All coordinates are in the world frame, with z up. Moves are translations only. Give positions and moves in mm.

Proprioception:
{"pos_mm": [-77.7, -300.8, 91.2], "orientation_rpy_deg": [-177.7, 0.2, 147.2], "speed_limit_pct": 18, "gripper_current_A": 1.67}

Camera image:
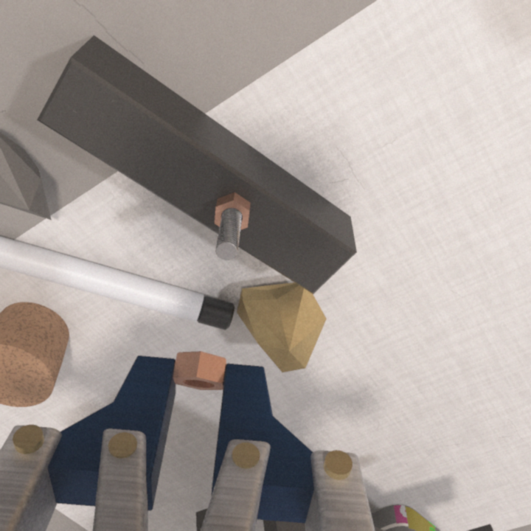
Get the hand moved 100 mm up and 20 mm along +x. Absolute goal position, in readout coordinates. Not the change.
[-57.7, -300.8, 191.2]

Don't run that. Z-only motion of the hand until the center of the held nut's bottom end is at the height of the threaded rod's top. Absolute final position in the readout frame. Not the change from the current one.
[-77.7, -300.8, 48.4]

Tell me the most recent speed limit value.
18%
